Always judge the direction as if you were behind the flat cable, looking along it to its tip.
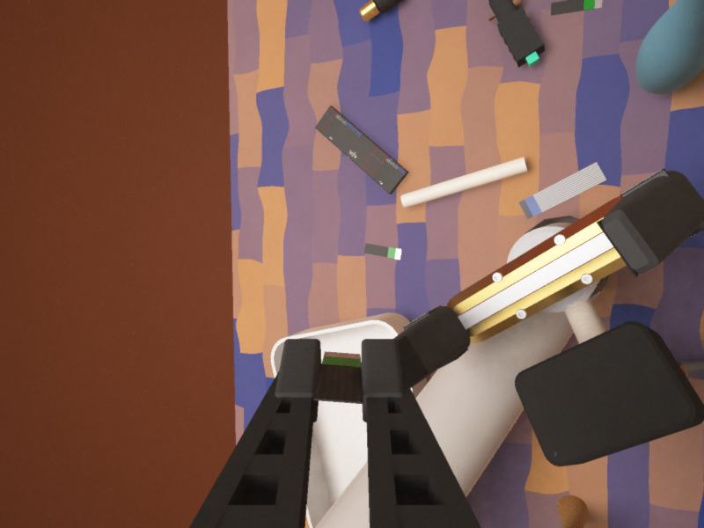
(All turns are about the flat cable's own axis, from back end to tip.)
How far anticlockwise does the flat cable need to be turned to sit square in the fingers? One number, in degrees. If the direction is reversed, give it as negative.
5

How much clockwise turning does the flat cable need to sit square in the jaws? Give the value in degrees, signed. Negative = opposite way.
-5
